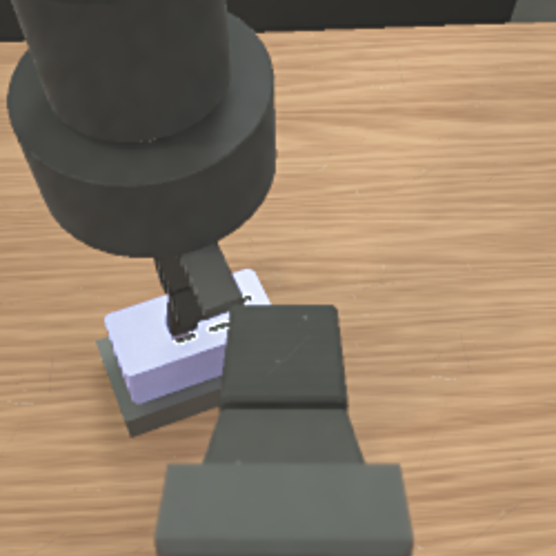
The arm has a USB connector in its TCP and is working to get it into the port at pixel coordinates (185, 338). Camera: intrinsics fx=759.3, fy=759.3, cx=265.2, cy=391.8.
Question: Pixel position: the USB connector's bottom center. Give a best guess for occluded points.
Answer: (180, 336)
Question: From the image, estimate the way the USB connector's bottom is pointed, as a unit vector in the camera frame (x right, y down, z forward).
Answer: [-0.16, 0.50, 0.85]
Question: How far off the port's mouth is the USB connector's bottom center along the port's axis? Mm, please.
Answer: 8.4 mm
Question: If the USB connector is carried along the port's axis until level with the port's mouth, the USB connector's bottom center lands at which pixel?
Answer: (181, 346)
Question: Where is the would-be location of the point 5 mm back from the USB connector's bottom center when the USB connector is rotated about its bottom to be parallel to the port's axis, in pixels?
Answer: (179, 329)
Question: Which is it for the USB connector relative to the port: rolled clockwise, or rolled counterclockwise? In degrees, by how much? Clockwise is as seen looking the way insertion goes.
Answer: Hard to tell from this view: probably between 15.0 degrees clockwise and 17.0 degrees counterclockwise. A closer look or another angle would help.
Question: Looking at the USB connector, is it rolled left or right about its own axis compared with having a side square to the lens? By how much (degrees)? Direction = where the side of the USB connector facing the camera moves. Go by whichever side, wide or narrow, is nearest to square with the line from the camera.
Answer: Can't tell exactly from this view: probably between 1.0 degrees right and 33.0 degrees right. I'd look again from closer, or from another side.
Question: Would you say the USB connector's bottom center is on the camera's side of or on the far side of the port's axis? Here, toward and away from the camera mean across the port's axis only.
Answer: Camera's side
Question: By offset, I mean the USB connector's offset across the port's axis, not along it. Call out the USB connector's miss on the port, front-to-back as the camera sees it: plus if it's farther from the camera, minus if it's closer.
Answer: -3.9 mm
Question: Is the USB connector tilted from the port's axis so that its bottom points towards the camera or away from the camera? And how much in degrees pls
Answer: Can't tell exactly from this view: somewhere between 32.0 degrees towards and 17.0 degrees away. A closer look or another angle would help.
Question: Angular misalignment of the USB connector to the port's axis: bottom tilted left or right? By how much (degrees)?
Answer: Can't tell exactly from this view: somewhere between 43.0 degrees left and 1.0 degrees left. I'd look again from closer, or from another side.
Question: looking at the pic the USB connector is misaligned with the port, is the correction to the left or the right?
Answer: to the right
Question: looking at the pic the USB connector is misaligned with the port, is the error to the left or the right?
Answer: to the left
